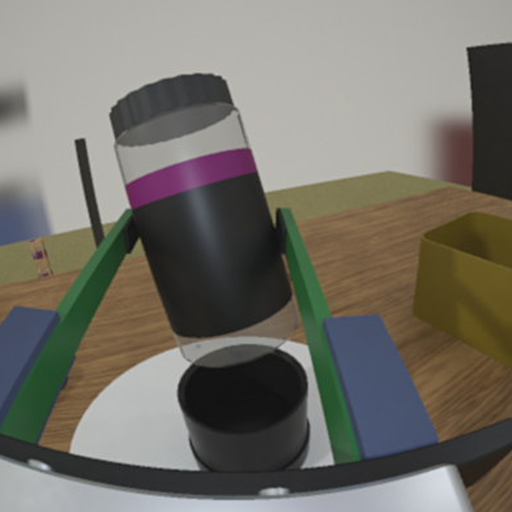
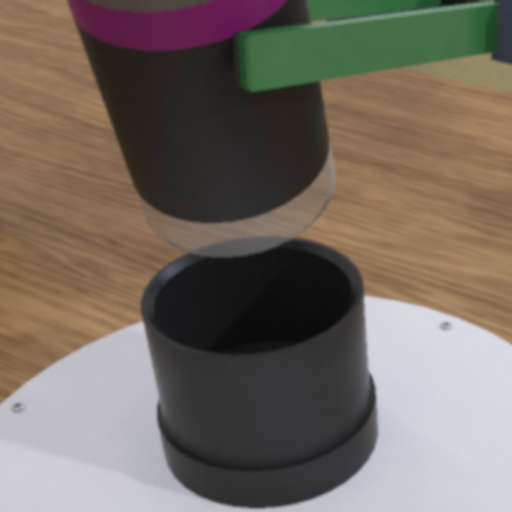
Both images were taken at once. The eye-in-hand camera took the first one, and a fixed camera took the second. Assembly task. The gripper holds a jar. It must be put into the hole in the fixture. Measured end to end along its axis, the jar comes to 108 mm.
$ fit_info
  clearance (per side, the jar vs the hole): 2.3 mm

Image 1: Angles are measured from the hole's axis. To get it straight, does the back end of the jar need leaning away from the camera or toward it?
Toward the camera
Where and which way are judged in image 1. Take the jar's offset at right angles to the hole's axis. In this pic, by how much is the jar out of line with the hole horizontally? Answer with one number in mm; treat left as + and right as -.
-2.5 mm
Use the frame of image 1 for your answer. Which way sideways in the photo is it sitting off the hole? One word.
right
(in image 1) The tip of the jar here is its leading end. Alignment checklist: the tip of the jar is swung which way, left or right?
right
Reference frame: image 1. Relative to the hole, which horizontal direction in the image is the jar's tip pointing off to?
Right
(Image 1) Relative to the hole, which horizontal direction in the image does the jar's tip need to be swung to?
Left
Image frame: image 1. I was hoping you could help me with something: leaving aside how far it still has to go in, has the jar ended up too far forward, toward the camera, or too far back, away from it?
forward
